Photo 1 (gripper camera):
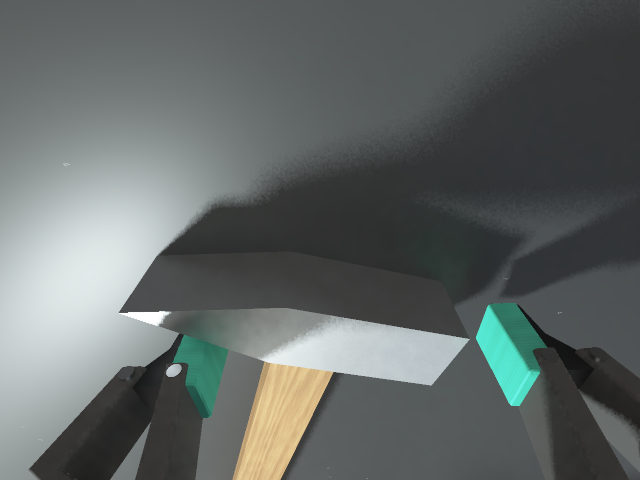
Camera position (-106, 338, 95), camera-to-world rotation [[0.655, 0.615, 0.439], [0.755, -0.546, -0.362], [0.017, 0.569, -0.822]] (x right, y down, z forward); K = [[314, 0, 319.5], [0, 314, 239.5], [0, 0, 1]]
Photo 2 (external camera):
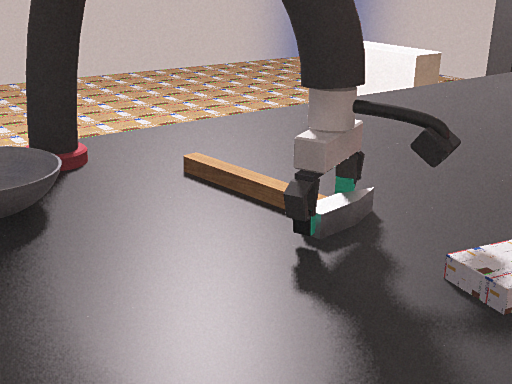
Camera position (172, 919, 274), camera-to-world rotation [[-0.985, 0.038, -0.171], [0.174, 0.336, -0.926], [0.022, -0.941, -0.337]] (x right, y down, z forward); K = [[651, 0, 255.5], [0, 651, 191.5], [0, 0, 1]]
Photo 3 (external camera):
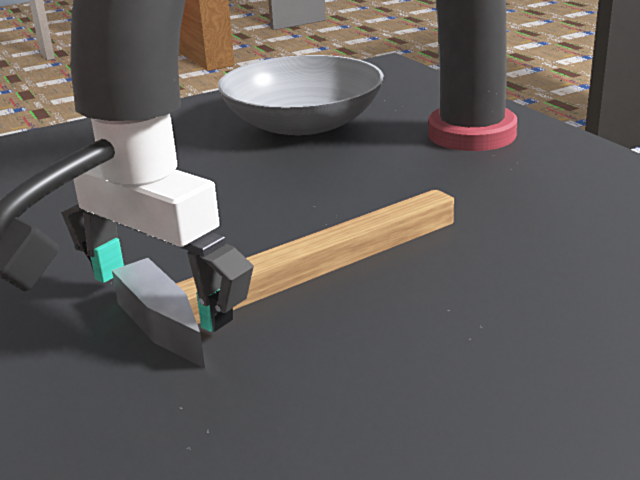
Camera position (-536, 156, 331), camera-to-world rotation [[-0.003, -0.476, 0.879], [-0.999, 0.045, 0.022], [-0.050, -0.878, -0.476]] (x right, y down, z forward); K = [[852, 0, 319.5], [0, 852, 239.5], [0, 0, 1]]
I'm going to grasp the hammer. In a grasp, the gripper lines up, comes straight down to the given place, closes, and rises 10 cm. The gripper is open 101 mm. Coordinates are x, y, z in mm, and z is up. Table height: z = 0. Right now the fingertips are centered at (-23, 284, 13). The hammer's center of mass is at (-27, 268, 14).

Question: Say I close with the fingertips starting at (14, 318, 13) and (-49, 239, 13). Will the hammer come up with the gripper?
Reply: Yes
